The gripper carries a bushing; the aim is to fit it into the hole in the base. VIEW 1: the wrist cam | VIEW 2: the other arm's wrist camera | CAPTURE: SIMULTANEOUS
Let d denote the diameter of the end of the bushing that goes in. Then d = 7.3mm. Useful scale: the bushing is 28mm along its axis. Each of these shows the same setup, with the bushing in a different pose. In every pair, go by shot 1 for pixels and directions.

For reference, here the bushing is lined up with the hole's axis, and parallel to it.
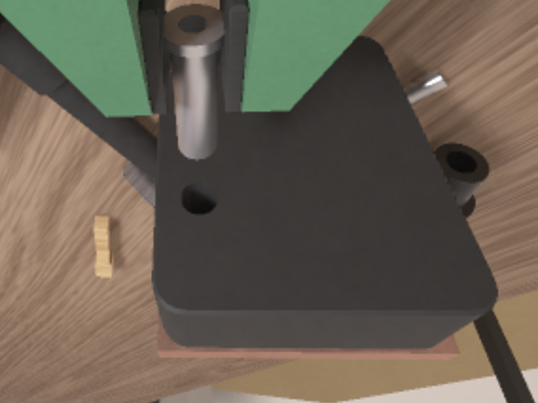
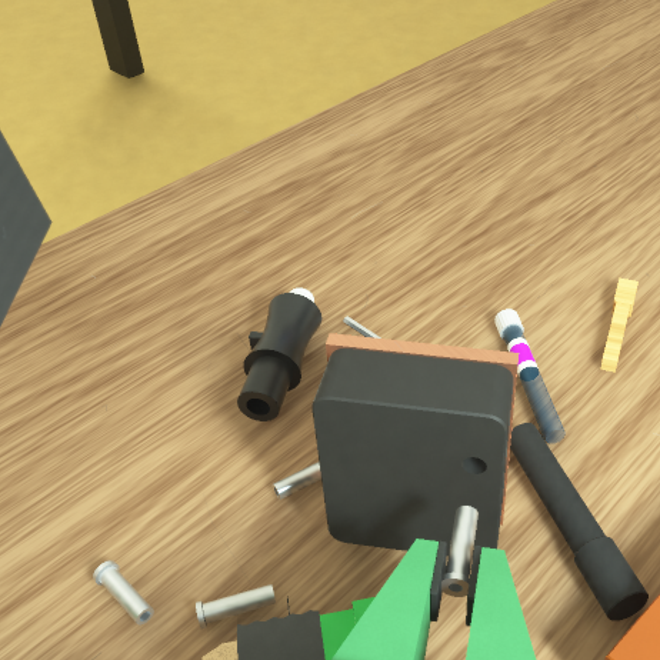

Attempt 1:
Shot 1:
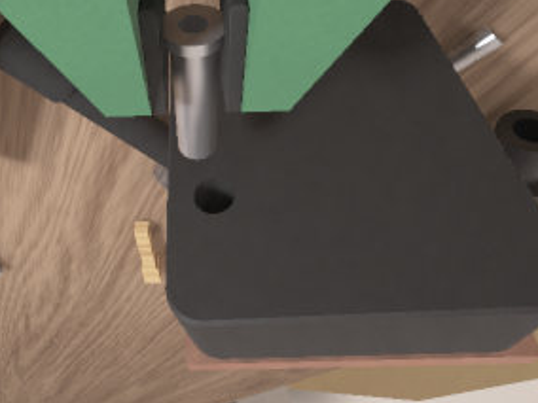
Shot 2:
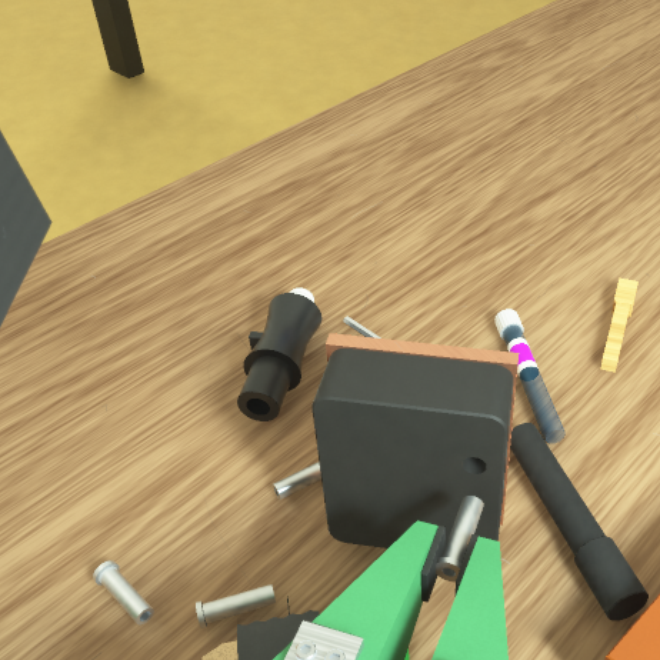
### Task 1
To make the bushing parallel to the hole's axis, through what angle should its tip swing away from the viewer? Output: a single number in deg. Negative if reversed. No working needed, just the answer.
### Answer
-2

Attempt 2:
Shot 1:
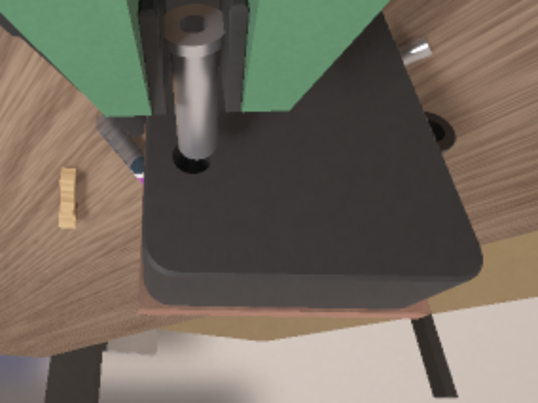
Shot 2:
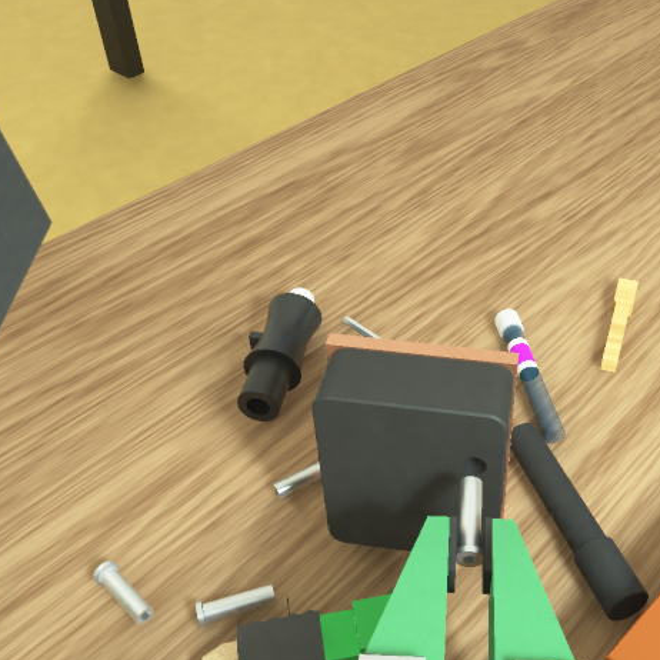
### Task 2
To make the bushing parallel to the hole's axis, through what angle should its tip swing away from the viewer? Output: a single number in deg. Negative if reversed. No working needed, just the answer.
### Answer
5

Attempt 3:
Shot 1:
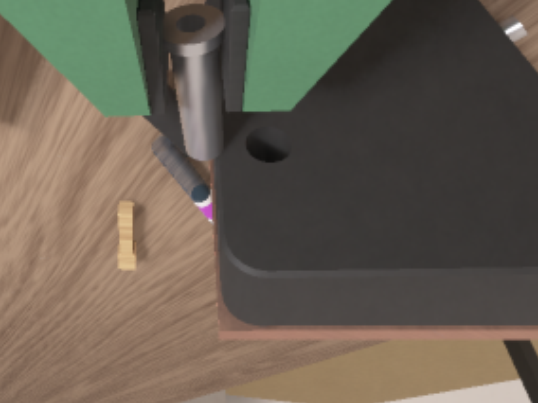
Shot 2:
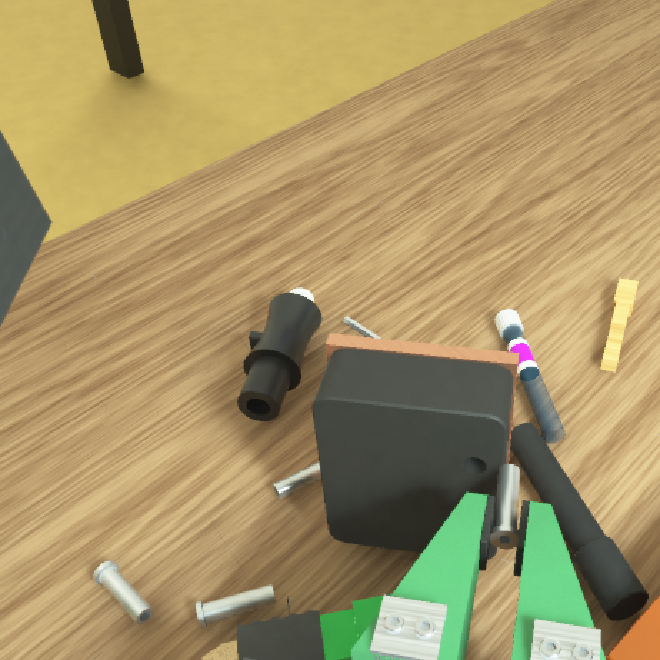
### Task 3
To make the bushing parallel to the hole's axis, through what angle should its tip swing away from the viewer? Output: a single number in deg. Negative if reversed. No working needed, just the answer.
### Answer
1

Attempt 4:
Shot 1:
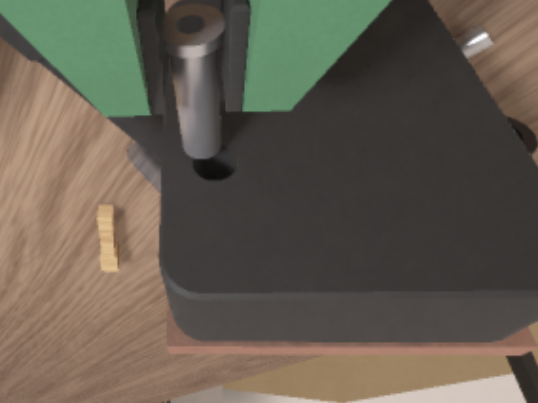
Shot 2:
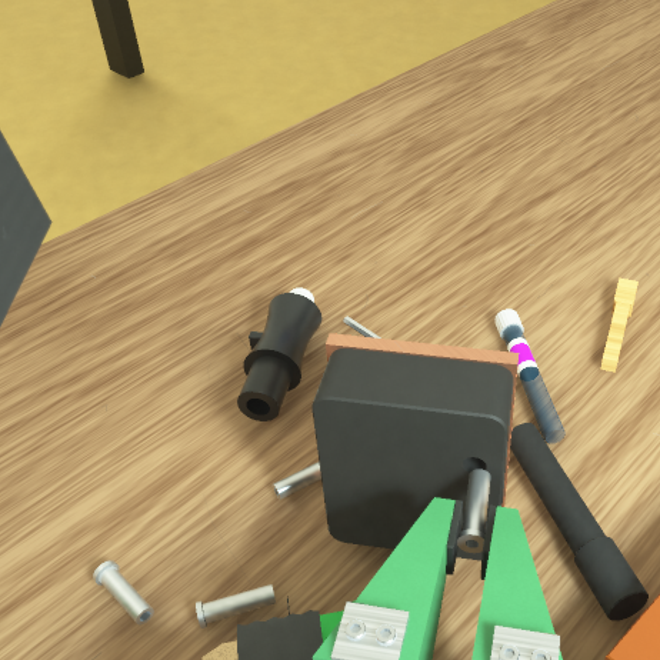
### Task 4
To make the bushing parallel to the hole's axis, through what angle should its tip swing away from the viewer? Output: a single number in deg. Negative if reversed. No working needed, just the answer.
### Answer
0
